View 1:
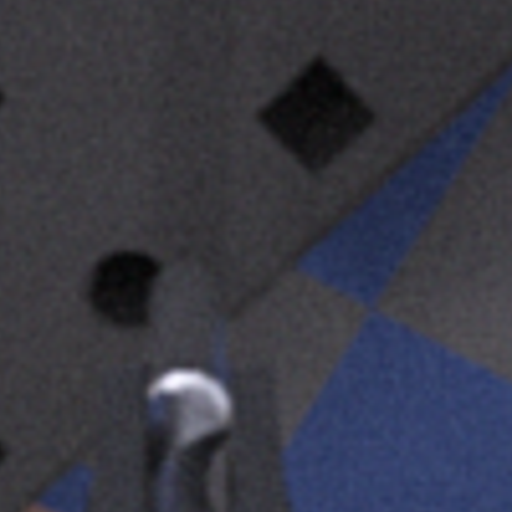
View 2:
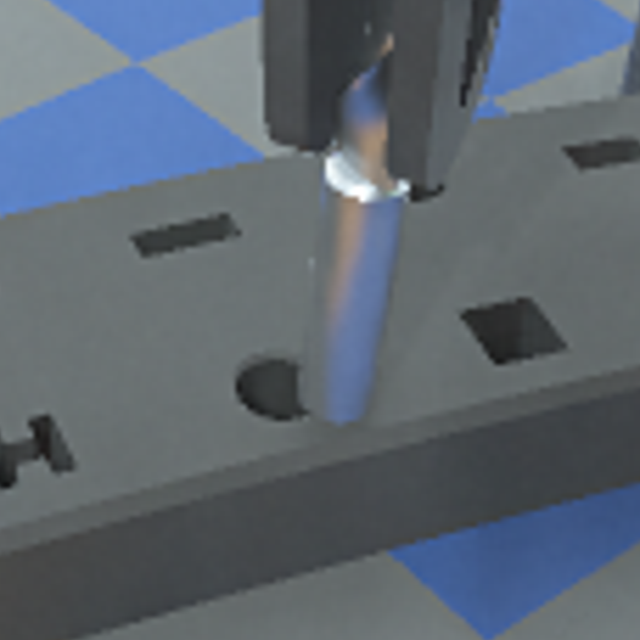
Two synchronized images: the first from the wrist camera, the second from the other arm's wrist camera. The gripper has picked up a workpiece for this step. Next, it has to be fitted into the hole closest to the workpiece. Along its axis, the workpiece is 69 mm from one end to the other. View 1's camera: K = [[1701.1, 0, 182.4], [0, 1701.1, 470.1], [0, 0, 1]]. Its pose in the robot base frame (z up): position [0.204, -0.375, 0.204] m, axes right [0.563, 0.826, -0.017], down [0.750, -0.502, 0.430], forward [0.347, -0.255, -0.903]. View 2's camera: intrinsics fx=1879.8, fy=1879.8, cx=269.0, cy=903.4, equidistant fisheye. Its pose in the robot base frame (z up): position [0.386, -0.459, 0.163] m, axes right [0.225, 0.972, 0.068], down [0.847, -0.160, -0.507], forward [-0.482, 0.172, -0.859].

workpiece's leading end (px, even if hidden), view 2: [334, 400]
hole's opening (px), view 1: [130, 292]
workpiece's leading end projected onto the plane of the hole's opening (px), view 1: [186, 294]
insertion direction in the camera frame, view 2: [-0.07, 0.51, 0.86]
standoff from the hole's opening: 0 mm
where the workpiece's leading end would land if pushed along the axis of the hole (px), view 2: [334, 403]
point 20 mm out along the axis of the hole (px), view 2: [294, 235]
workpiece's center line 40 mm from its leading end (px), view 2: [381, 86]
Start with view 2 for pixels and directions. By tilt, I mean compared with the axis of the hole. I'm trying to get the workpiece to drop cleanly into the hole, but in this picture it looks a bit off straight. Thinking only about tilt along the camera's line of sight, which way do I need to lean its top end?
Away from the camera
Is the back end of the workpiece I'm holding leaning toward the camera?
Yes.
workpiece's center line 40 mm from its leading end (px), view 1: [186, 460]
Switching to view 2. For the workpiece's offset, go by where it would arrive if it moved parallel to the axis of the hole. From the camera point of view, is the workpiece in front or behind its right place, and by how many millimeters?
In front, 2 mm
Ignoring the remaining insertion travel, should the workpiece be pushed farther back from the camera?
Yes.
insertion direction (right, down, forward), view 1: [0.02, -0.43, 0.90]
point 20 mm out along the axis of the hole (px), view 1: [121, 360]
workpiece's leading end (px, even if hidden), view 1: [186, 295]
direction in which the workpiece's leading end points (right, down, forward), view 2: [-0.08, 0.48, 0.87]
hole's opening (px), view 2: [279, 385]
